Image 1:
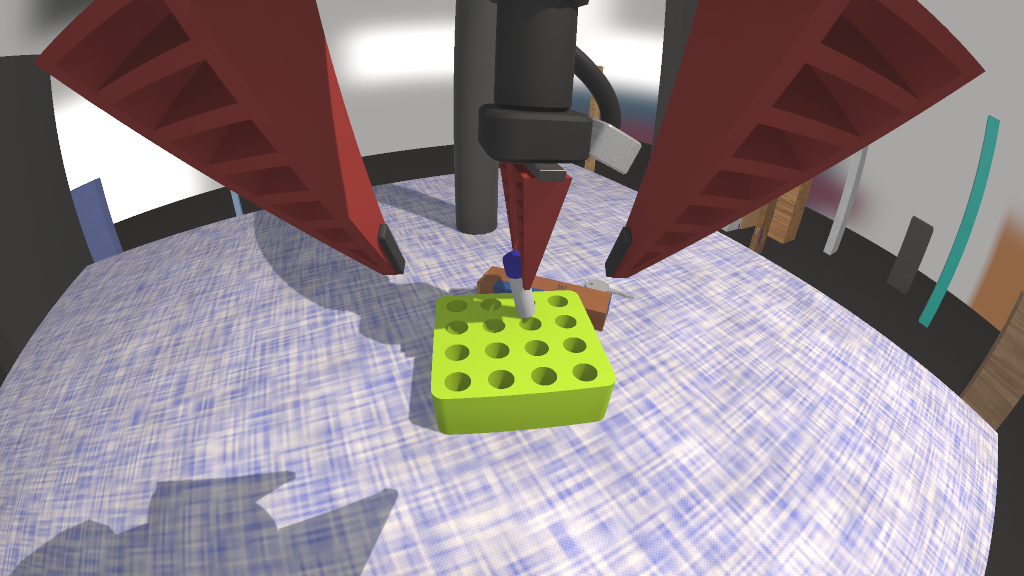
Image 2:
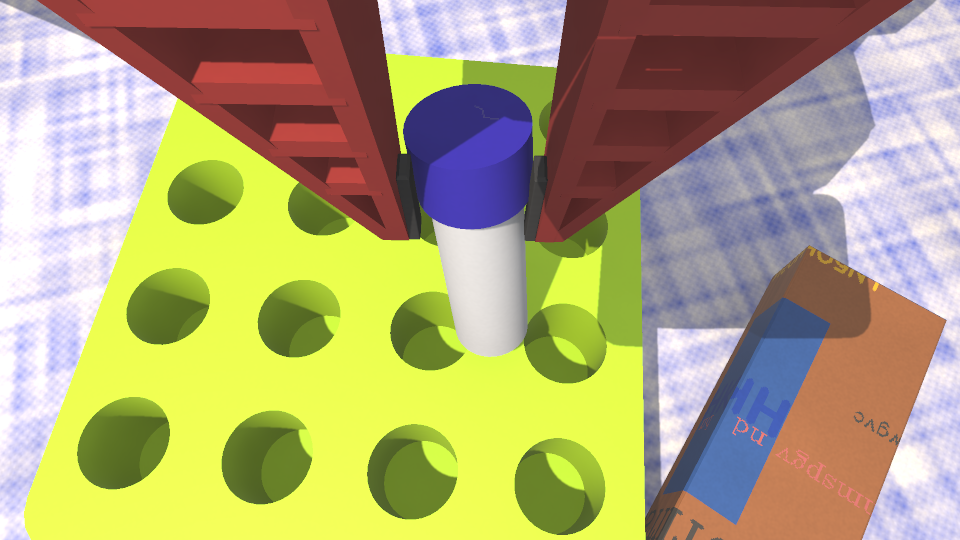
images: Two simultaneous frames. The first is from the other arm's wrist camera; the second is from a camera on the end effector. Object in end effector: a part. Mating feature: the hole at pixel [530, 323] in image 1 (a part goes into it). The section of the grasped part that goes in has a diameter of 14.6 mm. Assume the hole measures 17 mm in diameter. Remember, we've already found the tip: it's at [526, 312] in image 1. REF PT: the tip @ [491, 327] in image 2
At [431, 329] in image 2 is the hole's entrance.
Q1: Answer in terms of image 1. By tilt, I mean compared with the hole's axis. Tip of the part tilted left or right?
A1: Right
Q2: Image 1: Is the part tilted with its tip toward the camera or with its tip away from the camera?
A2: It's tilted 9° with its tip away from the camera.
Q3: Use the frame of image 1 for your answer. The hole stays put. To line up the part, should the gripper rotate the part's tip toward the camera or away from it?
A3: Rotate the tip 9° toward the camera.
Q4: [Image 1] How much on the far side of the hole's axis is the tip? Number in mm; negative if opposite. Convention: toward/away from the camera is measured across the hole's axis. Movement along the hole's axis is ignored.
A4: 11.9
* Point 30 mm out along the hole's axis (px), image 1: [532, 290]
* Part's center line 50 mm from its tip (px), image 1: [515, 261]
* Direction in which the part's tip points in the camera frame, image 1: [0.18, 0.75, 0.64]
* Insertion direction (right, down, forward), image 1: [-0.03, 0.84, 0.54]
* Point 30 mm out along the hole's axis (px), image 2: [419, 272]
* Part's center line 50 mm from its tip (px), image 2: [469, 140]
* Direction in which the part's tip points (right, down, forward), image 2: [0.07, 0.61, 0.79]
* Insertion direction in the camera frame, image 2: [-0.01, 0.41, 0.91]
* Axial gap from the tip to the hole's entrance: 1.7 mm
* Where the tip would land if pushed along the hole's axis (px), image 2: [491, 329]
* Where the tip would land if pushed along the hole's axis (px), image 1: [526, 314]
